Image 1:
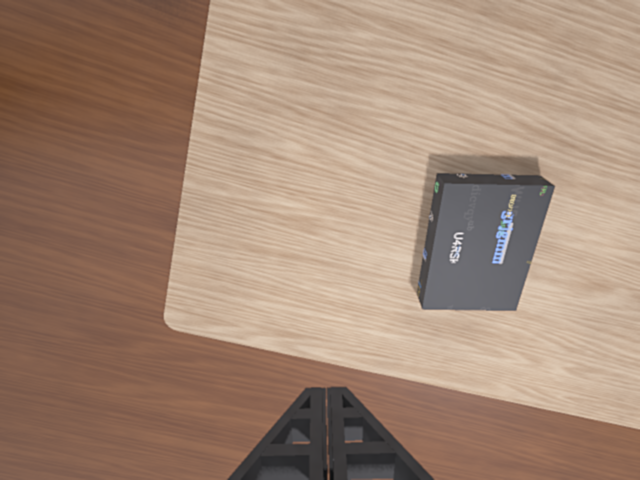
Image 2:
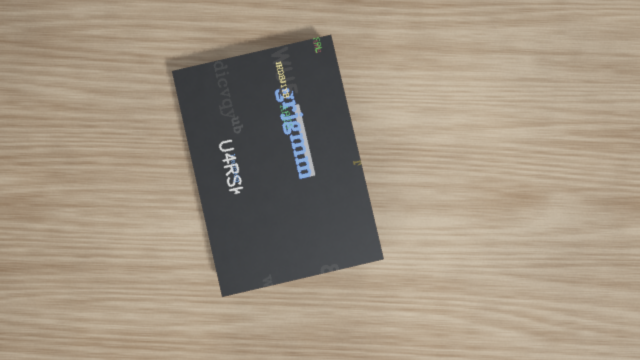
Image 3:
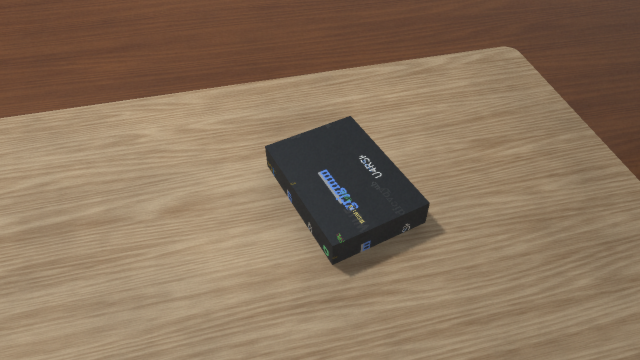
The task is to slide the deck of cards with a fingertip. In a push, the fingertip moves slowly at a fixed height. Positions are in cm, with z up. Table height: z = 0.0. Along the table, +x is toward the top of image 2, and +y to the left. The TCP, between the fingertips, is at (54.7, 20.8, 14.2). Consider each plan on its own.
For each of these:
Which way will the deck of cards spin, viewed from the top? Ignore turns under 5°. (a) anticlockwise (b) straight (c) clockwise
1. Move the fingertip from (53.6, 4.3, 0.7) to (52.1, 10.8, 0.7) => c
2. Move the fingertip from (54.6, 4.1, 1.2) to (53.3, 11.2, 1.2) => c
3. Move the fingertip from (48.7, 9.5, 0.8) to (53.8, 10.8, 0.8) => b
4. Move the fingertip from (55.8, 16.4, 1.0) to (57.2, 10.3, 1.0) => c
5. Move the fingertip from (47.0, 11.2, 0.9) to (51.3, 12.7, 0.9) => c
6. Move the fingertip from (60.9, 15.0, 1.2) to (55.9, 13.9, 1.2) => a
